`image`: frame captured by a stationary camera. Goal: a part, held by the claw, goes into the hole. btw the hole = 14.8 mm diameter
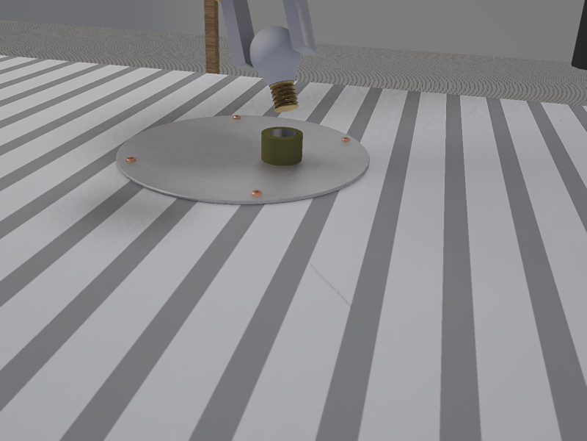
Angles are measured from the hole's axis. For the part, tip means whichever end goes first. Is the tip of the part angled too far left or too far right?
Too far right
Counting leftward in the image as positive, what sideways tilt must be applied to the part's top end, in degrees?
-13°
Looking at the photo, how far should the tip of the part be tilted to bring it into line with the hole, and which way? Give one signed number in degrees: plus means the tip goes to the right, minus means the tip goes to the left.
-13°
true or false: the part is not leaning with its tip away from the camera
true
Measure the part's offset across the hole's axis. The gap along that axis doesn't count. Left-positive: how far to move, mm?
2.3 mm
